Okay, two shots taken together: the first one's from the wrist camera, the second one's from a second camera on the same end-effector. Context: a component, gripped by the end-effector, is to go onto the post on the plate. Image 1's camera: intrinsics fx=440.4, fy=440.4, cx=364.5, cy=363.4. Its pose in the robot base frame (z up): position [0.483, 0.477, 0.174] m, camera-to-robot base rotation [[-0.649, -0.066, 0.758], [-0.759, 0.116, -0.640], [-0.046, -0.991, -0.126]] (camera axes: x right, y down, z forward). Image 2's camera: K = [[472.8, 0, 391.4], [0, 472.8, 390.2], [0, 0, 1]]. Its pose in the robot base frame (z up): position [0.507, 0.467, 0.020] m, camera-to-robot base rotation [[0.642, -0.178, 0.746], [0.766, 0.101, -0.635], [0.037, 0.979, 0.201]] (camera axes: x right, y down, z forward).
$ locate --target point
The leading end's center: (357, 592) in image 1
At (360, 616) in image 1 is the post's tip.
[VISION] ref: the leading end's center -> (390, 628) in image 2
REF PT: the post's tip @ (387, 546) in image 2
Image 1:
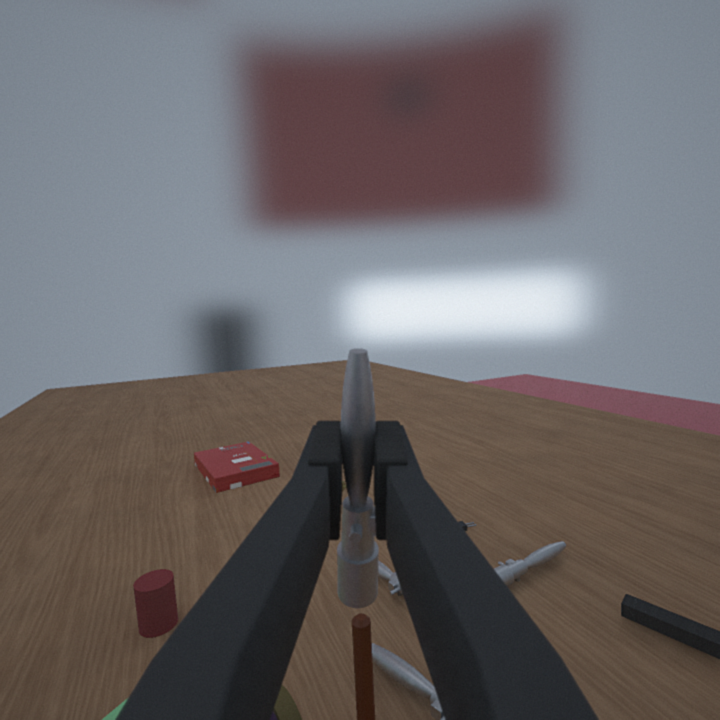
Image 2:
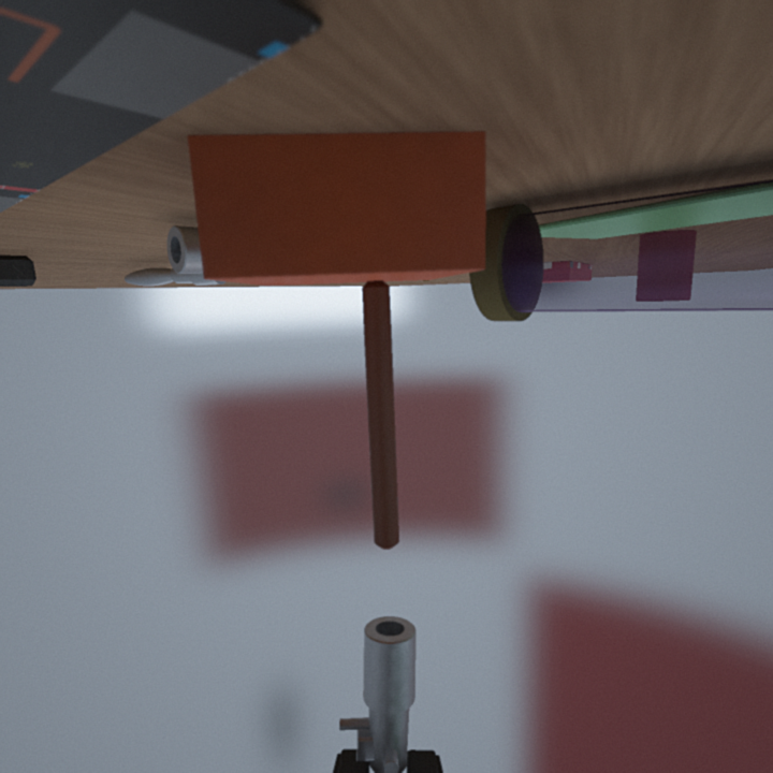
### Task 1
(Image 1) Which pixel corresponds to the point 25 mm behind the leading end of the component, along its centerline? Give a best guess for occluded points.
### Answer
(357, 519)
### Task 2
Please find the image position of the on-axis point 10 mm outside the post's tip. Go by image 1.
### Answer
(359, 587)
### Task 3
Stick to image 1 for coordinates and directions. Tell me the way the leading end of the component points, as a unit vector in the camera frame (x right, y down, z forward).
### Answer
[-0.01, 0.95, 0.31]
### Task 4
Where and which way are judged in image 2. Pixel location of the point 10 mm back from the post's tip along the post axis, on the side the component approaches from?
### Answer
(388, 584)
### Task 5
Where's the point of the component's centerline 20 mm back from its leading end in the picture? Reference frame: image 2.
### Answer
(388, 717)
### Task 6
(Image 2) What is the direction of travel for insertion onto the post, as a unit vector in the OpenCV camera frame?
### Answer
[-0.04, -0.98, -0.20]
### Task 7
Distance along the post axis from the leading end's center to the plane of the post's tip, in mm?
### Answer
15 mm
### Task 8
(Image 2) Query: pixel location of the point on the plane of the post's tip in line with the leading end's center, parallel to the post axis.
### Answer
(387, 568)
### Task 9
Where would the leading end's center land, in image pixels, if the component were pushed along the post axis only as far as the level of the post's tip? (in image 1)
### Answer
(360, 638)
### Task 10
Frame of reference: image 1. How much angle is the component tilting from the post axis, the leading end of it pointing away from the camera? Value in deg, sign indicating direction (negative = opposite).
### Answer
11
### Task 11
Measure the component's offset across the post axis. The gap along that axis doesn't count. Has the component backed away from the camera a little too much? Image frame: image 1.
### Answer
No
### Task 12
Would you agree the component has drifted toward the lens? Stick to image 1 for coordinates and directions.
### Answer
Yes
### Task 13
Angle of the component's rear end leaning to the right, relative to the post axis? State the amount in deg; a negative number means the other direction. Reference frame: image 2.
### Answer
-3
